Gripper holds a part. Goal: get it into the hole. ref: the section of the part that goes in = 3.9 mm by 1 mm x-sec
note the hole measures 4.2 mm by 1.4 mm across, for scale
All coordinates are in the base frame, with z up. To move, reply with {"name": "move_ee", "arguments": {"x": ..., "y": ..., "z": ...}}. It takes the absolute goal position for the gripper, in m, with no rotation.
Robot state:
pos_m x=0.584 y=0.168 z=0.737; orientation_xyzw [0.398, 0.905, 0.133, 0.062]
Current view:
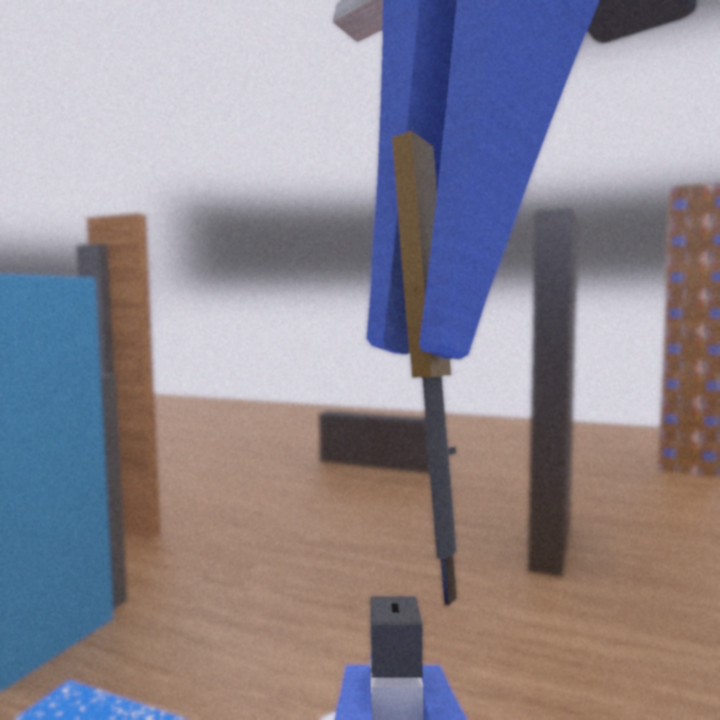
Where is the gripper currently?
x=0.584 y=0.168 z=0.737
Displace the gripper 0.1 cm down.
{"name": "move_ee", "arguments": {"x": 0.584, "y": 0.168, "z": 0.736}}
